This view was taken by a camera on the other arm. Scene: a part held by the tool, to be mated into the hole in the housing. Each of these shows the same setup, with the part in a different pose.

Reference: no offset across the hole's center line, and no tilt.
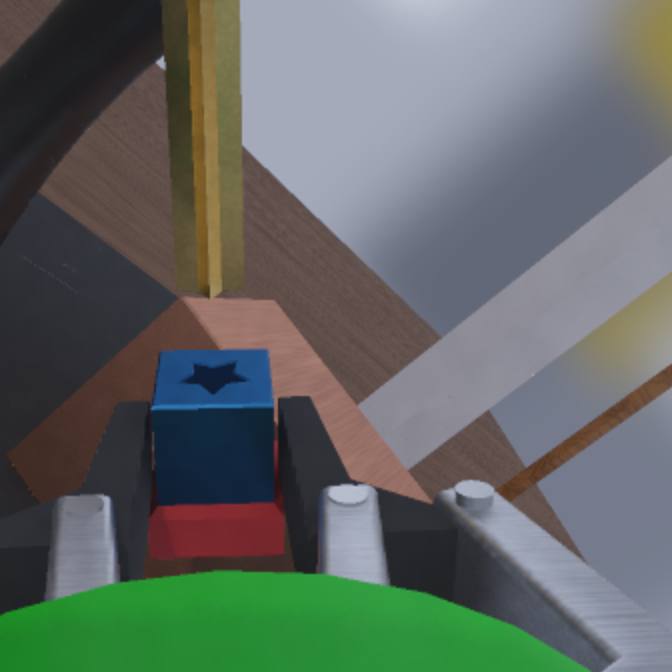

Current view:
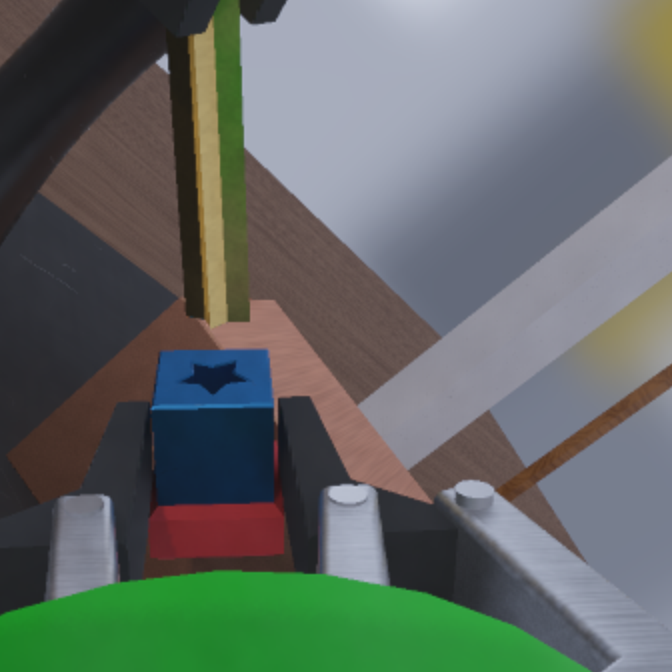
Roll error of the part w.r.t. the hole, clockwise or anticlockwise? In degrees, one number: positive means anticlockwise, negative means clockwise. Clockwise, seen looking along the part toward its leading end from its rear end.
-17
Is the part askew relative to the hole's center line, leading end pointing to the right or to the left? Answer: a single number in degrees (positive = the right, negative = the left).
1
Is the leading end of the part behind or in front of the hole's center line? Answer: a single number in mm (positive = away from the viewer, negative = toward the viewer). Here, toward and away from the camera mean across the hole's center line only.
-1.3
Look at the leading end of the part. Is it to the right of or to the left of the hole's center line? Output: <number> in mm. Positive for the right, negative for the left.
1.4
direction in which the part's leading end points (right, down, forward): [0.02, 0.89, 0.46]

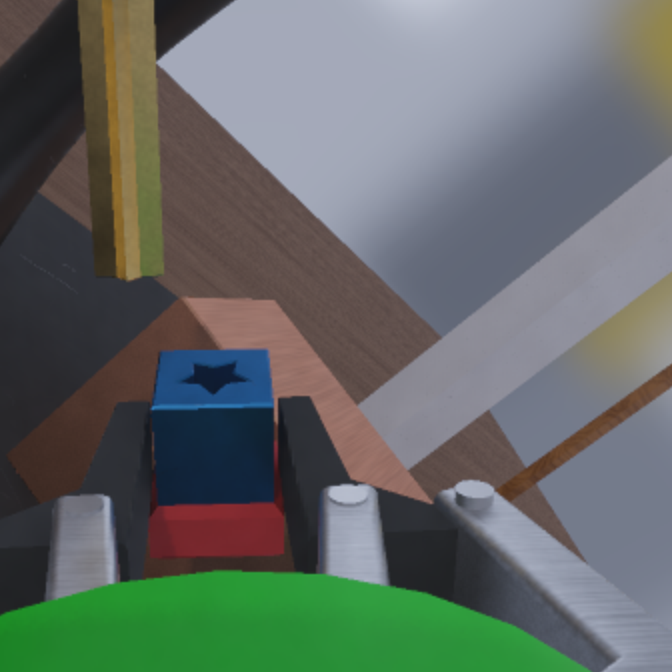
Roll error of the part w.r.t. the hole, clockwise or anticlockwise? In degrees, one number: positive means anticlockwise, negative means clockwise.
0
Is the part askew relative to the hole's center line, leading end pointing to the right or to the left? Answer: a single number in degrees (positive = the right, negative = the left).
-1
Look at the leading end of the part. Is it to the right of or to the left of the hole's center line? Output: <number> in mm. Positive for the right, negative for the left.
-11.1
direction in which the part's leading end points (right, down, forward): [0.00, 0.95, 0.31]

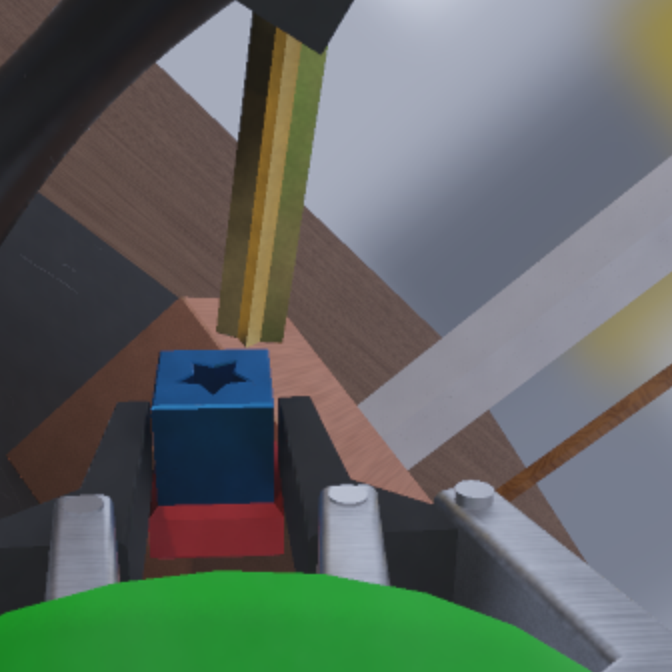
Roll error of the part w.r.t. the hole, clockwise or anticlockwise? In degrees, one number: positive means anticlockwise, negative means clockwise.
-9
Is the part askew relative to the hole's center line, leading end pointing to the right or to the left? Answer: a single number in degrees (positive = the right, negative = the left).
-7
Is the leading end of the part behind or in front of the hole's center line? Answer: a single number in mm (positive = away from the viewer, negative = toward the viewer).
-3.9
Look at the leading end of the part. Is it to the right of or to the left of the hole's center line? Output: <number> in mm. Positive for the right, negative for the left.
5.5
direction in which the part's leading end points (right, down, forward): [-0.13, 0.88, 0.46]

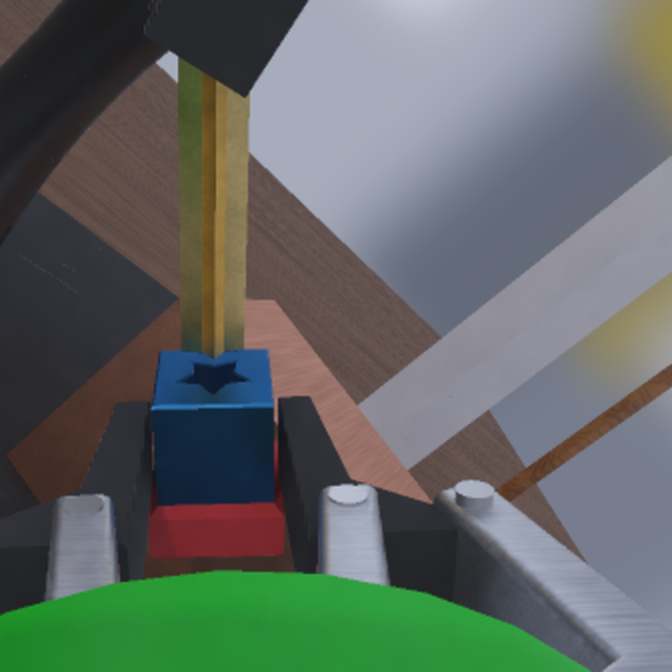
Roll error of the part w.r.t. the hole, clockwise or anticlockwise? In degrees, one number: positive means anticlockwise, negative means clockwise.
5
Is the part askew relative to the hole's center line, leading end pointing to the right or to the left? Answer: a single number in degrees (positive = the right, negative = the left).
-2
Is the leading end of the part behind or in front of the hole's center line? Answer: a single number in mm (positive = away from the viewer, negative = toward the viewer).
4.0
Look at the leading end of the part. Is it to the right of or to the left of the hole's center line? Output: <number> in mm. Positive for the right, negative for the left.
-0.1
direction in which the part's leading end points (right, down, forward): [-0.03, 0.90, 0.44]

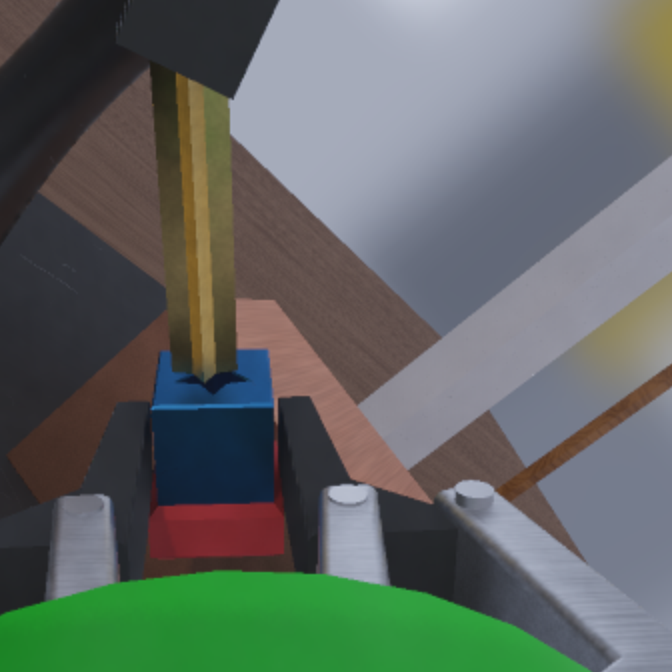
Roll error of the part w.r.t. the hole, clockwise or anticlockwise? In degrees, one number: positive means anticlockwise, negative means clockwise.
-1
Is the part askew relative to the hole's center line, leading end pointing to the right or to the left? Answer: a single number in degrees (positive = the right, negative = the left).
1
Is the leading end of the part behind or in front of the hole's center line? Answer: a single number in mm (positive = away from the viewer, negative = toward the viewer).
-2.1
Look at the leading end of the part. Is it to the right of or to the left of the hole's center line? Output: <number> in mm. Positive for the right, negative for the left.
-1.2
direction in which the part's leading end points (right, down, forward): [0.01, 0.88, 0.48]

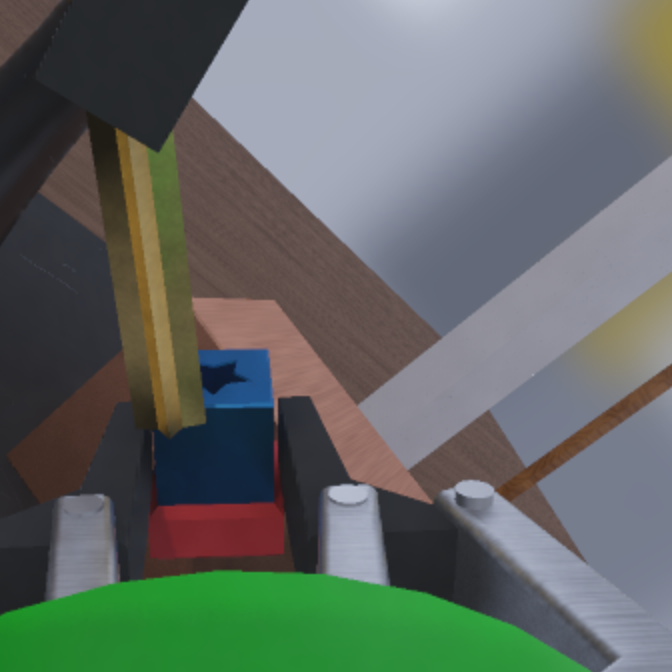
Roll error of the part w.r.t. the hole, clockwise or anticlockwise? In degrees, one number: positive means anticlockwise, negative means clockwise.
0
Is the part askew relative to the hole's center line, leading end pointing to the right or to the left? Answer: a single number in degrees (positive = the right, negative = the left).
4
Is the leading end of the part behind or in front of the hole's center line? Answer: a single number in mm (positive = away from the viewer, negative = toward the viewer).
-13.4
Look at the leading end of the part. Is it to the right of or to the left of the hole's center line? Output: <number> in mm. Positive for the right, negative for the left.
-6.2
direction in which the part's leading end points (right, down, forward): [0.06, 0.89, 0.46]

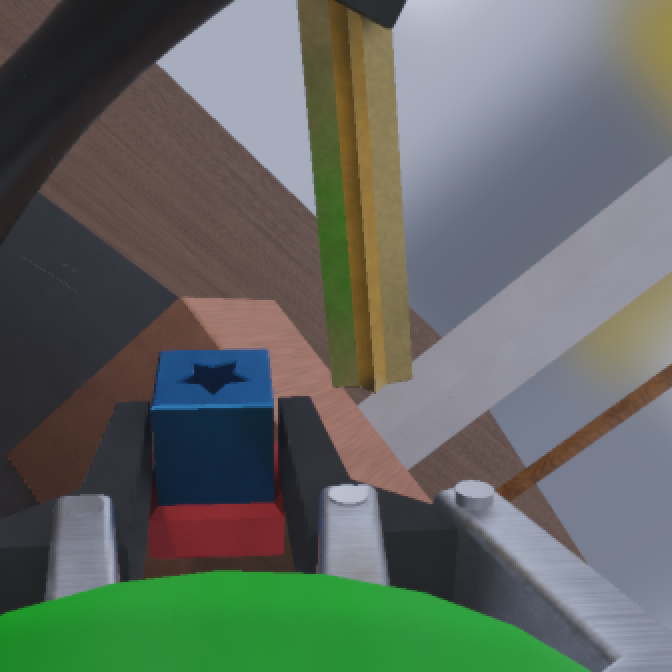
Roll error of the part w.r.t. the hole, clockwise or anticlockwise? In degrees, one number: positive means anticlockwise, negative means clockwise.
-2
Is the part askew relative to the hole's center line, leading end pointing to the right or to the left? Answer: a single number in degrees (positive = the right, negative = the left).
6
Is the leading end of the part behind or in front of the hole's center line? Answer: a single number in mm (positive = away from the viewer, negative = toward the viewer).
-23.5
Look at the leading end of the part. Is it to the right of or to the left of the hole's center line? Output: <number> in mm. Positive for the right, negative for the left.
21.1
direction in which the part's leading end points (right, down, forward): [0.11, 0.93, 0.34]
